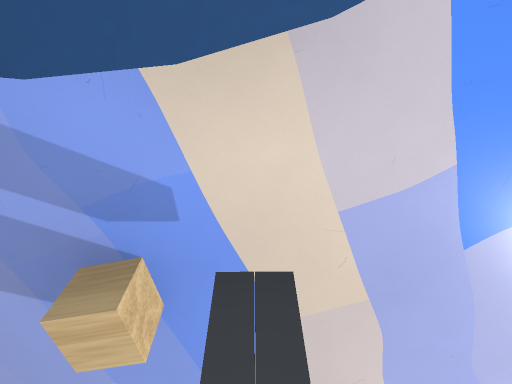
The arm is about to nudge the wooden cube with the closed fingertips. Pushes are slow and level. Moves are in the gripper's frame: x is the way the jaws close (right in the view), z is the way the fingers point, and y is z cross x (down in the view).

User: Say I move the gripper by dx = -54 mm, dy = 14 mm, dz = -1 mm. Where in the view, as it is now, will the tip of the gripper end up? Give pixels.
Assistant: (107, 316)

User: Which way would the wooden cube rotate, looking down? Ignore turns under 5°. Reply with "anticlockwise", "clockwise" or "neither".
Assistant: anticlockwise

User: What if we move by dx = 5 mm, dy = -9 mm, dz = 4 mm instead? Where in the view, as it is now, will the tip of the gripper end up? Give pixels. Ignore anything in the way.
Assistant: (269, 258)

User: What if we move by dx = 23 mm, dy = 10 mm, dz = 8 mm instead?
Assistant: (315, 287)
